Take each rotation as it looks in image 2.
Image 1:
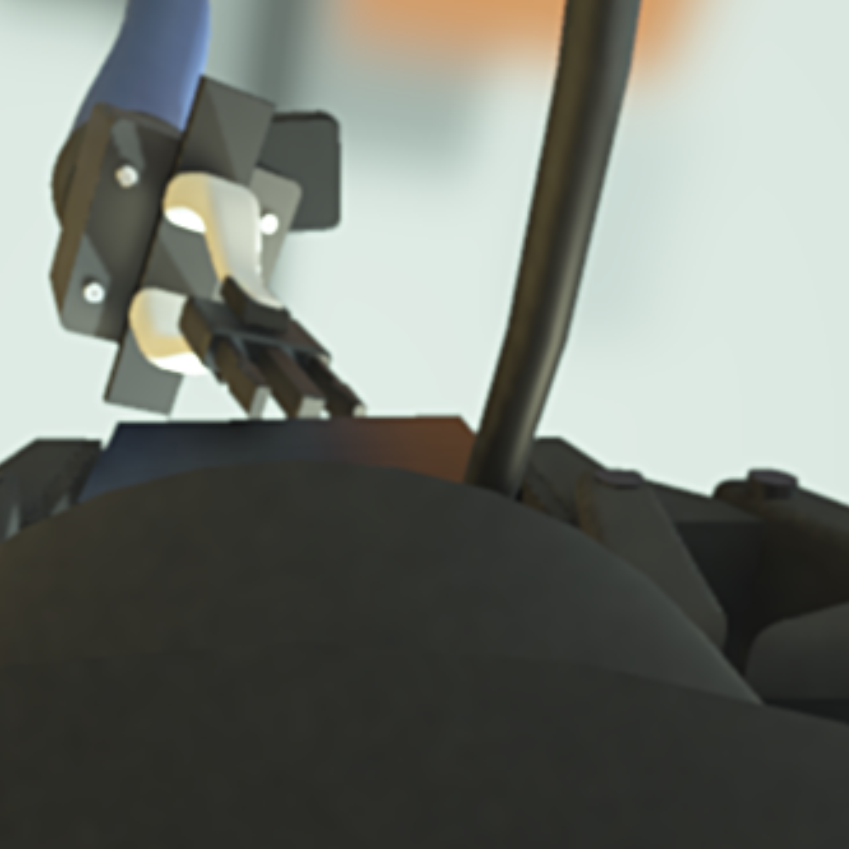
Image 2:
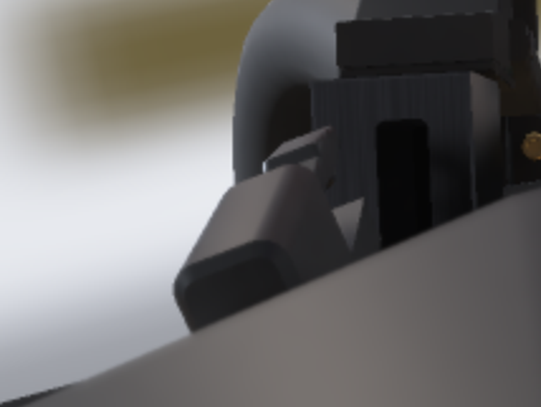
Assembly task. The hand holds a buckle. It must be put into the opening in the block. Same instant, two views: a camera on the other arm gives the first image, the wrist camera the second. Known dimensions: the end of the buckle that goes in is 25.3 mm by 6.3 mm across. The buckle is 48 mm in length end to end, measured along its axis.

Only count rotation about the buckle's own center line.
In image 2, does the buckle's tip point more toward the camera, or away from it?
Away
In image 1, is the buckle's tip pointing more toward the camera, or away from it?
Toward
